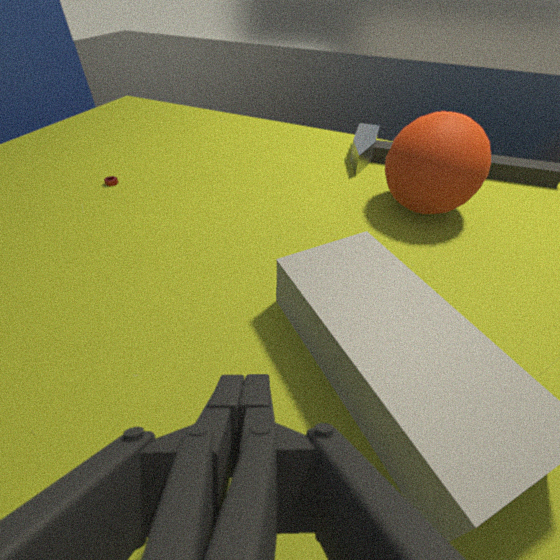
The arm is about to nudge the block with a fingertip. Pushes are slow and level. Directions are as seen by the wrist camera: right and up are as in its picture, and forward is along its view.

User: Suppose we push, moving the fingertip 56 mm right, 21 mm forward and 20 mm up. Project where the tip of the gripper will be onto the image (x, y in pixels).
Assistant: (378, 341)

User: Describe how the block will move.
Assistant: It slides along with almost no turn.

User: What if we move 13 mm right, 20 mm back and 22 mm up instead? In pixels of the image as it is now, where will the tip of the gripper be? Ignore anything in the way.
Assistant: (278, 359)

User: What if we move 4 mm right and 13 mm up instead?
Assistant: (255, 370)
